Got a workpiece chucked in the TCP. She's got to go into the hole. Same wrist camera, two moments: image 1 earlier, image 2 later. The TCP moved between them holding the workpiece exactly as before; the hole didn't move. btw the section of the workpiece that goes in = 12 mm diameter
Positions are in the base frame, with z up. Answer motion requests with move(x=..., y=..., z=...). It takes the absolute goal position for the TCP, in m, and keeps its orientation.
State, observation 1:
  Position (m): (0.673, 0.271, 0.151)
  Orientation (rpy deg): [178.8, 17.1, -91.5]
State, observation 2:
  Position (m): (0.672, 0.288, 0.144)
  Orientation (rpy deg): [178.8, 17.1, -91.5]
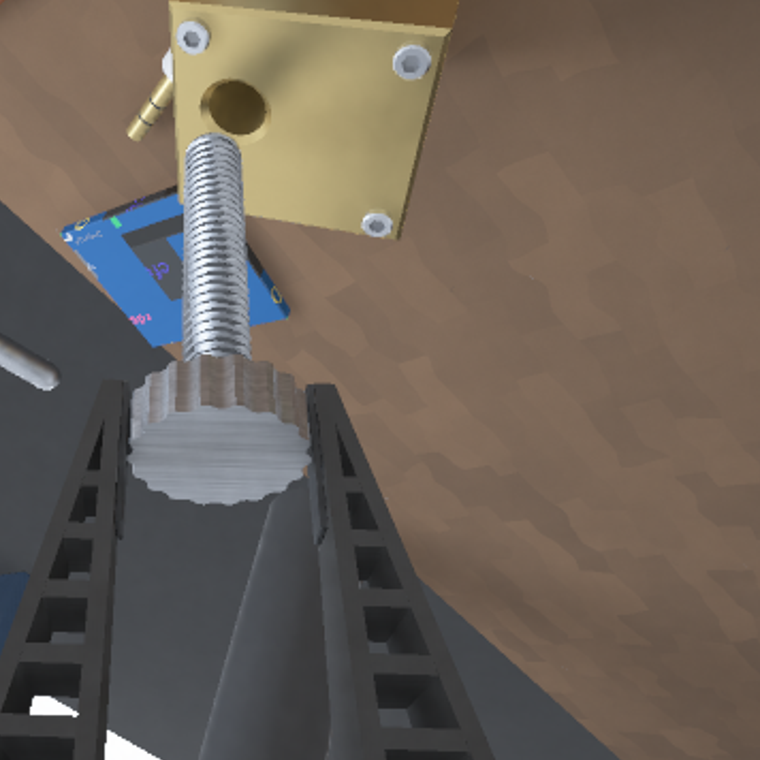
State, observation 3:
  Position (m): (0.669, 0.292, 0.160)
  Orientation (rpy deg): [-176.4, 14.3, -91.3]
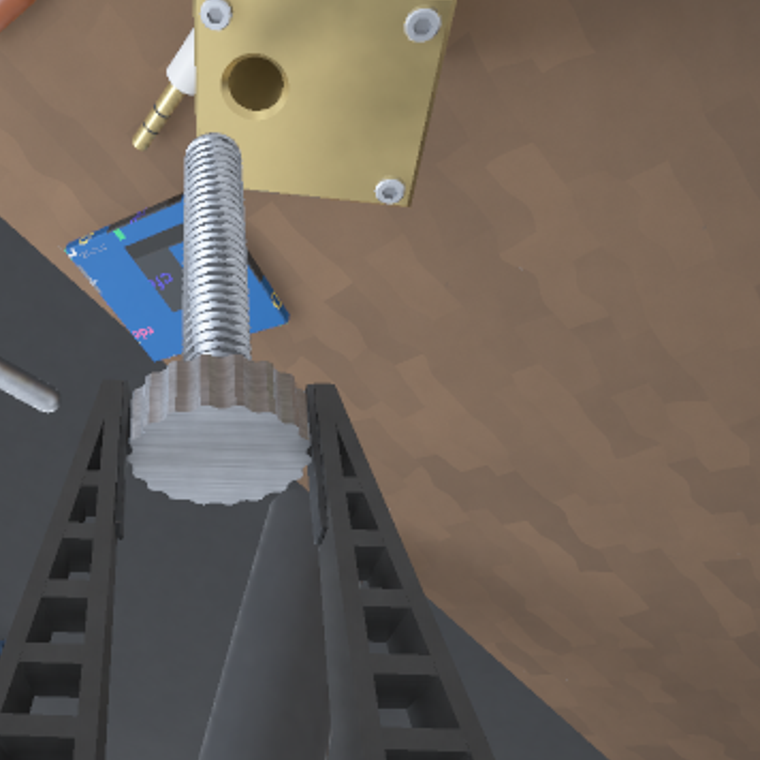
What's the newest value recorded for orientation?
[-176.4, 14.3, -91.3]
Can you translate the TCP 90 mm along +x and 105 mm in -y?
move(x=0.759, y=0.187, z=0.160)
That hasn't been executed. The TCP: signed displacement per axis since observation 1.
(-0.004, 0.021, 0.009)
